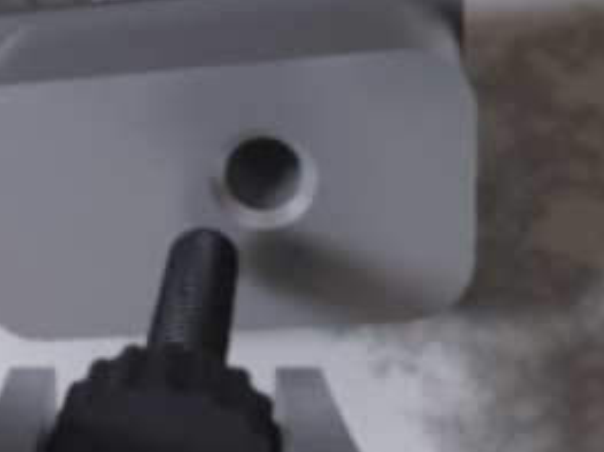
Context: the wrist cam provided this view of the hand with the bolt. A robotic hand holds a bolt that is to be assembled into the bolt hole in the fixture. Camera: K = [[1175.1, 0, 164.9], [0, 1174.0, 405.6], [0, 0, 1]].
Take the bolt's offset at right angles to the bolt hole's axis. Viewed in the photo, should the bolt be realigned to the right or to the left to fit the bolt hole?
Right
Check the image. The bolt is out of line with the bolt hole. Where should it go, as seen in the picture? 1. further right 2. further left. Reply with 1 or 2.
1
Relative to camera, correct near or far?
Near
